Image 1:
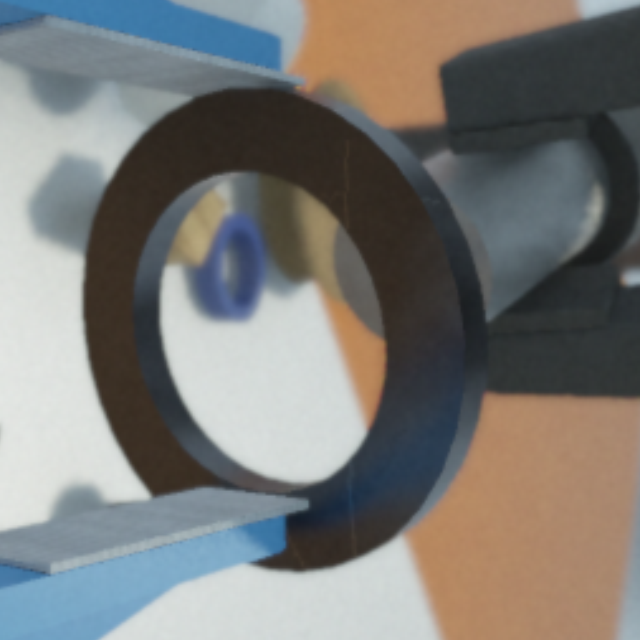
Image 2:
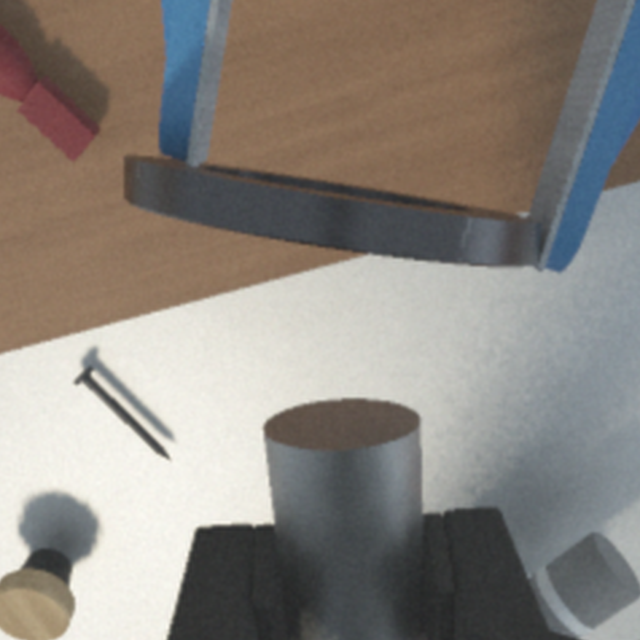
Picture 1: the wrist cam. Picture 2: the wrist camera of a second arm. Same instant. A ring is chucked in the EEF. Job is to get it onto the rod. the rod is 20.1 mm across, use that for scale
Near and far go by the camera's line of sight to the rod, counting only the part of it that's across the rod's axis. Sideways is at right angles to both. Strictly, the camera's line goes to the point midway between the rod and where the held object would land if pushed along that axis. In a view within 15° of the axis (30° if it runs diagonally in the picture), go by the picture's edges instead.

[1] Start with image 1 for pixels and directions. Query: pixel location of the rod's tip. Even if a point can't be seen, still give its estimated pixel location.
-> (408, 269)

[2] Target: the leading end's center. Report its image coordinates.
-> (275, 326)

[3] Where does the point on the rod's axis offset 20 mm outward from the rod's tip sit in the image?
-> (315, 328)

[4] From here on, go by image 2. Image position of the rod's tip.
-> (342, 422)

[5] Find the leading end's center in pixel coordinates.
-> (336, 229)

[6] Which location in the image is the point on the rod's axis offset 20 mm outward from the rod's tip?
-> (330, 255)

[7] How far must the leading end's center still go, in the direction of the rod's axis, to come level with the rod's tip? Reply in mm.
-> 22.3 mm

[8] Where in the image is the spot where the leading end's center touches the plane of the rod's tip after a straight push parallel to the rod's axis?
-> (348, 414)

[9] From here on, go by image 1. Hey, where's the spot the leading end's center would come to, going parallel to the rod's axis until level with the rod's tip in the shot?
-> (383, 262)

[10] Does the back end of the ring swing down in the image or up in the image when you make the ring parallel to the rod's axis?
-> Down

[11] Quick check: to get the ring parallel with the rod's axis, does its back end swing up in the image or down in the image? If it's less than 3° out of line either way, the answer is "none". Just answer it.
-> Down

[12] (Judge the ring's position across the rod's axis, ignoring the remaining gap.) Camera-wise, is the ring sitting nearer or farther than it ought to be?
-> farther
